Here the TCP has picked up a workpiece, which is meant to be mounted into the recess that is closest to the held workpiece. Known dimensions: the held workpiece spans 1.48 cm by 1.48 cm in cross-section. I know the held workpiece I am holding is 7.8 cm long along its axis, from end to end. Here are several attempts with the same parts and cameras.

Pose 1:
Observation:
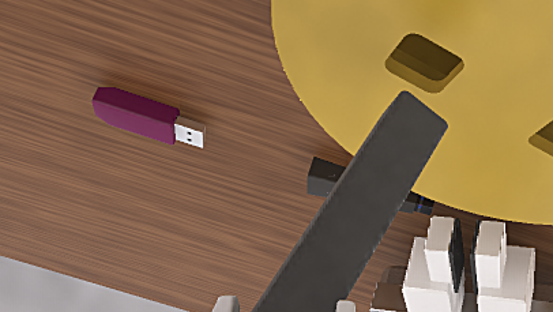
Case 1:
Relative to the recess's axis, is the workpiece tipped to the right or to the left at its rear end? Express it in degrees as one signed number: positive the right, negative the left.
-13
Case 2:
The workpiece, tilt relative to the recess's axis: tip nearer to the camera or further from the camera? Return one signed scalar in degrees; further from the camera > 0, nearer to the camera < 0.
+5
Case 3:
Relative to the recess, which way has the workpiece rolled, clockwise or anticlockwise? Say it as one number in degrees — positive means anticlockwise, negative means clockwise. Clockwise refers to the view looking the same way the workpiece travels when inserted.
+1
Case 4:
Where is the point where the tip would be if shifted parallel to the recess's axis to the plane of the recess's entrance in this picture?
[429, 64]
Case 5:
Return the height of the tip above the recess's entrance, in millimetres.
18.6

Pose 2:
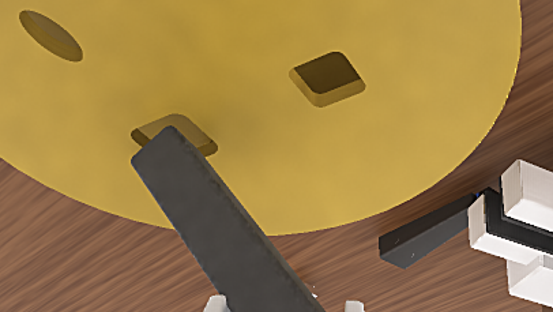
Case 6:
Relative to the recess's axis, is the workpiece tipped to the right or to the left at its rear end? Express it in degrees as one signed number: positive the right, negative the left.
+25
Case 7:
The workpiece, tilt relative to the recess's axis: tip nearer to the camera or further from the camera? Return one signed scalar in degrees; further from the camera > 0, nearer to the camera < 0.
+22
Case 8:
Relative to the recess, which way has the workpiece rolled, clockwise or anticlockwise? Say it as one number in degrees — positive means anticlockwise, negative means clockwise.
-3
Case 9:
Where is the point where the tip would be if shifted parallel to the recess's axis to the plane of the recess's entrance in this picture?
[167, 145]
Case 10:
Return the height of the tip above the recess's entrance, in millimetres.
4.1

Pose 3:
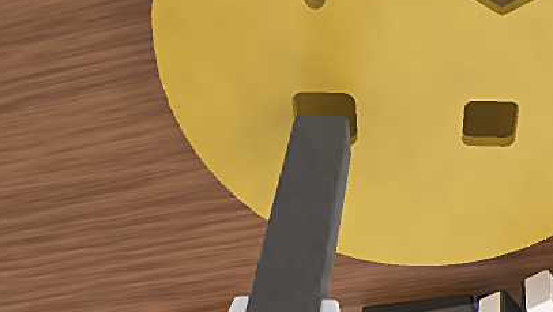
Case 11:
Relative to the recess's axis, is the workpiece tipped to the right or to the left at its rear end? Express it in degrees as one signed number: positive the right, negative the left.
0
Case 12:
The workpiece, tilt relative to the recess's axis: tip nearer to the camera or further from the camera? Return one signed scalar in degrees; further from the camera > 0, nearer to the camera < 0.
0
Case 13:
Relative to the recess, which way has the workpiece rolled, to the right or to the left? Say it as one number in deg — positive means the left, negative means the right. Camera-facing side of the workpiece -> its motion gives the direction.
0
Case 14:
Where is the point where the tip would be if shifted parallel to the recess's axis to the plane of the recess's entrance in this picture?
[327, 117]
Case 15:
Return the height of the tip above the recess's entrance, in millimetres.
9.6

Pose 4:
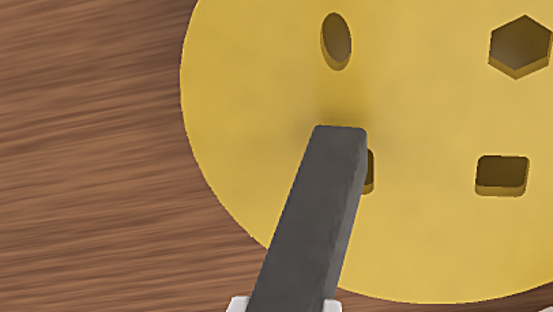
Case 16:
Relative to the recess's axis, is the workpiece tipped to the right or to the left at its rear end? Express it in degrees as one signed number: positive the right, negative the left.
-4
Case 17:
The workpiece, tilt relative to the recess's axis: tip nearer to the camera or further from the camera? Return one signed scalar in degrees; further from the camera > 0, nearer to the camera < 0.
+2
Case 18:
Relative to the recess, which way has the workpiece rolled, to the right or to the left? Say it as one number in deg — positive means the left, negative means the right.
+1
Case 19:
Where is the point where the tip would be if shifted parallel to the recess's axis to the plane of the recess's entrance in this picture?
[343, 136]
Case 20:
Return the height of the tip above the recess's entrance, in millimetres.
6.0

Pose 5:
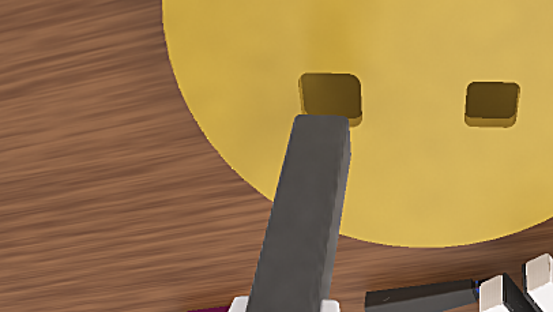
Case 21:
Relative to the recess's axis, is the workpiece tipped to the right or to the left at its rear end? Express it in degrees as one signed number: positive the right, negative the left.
0
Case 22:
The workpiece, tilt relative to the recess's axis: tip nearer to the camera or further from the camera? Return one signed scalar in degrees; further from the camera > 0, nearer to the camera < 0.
0
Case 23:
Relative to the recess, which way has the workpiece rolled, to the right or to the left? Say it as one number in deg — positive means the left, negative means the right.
0
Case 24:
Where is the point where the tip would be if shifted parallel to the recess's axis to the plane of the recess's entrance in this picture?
[330, 100]
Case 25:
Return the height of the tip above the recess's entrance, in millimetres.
17.7

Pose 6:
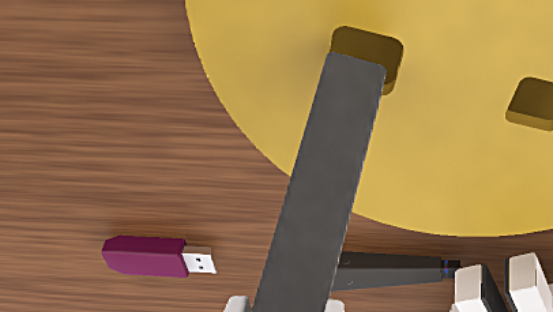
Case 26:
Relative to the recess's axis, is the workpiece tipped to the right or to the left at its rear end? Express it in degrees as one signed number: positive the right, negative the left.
-5
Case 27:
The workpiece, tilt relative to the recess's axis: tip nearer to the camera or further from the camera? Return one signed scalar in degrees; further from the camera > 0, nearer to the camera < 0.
-16
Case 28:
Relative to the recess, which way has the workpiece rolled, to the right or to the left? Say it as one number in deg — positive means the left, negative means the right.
+2
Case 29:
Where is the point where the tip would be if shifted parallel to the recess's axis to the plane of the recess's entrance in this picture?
[356, 64]
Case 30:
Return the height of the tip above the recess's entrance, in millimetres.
4.8

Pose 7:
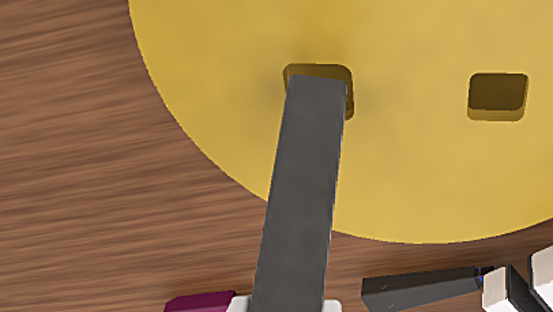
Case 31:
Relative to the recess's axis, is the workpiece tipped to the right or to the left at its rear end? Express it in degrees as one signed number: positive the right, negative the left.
+2
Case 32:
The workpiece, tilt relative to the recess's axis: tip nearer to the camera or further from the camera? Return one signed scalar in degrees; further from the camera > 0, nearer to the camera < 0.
-8
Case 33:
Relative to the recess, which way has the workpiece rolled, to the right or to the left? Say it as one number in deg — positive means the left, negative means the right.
-8
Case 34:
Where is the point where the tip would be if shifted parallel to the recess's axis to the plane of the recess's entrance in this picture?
[319, 90]
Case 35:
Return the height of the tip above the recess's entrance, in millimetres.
2.9
